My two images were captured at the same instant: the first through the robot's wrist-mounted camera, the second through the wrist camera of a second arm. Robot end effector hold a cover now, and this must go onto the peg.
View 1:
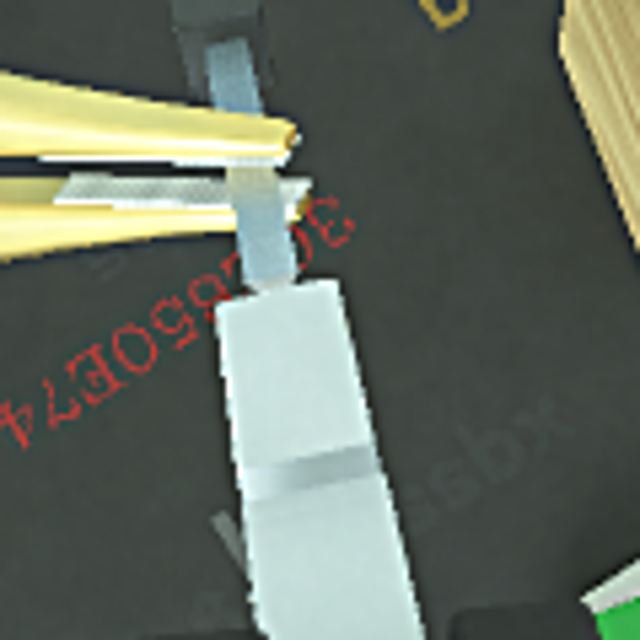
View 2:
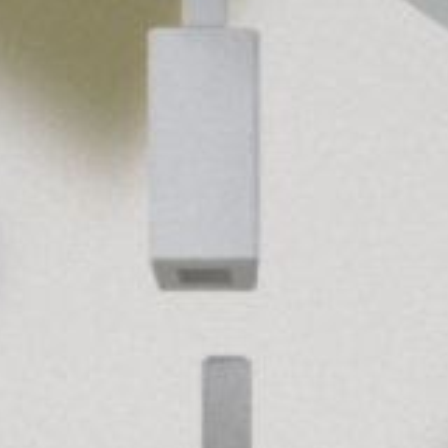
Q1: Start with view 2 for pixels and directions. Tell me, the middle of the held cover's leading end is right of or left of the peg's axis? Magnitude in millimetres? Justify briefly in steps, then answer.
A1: Leading end at (205, 277), peg at (227, 358)
Gap along the axis ≈ 9.1 mm
Pushed straight on, it lands at (205, 359)
Its miss has a component of 21.8 px left
Scale that way ≈ 9.04 px/mm
Offset = 21.8 / 9.04 = 2.4 mm
Final answer: Left, 2.4 mm
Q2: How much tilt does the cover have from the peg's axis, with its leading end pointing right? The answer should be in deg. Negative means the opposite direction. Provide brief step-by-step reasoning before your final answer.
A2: Leading end at (205, 277)
30 mm back along its center line: (205, 7)
If it were straight, that would be at (205, 9)
The difference has a component of 0.3 px left
At about 9.0 px/mm, that's 0.3 / 9.0 = 0.0 mm
Its back end leans asin(0.0 / 30) = 0° that way
Final answer: 0
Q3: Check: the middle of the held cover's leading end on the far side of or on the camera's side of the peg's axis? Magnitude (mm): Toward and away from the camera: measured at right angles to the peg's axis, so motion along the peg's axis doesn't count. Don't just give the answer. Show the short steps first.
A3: View 2: leading end at (205, 277), peg at (227, 358)
View 1: leading end at (285, 337), peg at (278, 303)
Let g be the gap along the axis, d the offset away from view 2's camera, and s the offset to the right in view 2
s ≈ -2.4 mm
In view 2 it looks 8.9 mm out along the axis: 0.98 g - 0.21 d = 8.9
In view 1 it looks 0.1 mm across the axis (right is positive): 1.0 d + 0.04 s = 0.1
Solving: g = 9.1 mm, d = 0.2 mm
Final answer: Far side, 0.2 mm
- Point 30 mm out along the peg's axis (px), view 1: (318, 500)
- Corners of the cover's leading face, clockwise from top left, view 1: (213, 302), (335, 274), (354, 371), (238, 396)
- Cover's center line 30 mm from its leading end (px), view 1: (325, 553)
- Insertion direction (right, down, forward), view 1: [-0.06, -0.68, 0.73]
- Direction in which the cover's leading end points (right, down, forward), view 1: [-0.05, -0.68, 0.73]
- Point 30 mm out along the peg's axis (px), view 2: (227, 89)
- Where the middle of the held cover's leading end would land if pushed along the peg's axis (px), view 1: (274, 284)
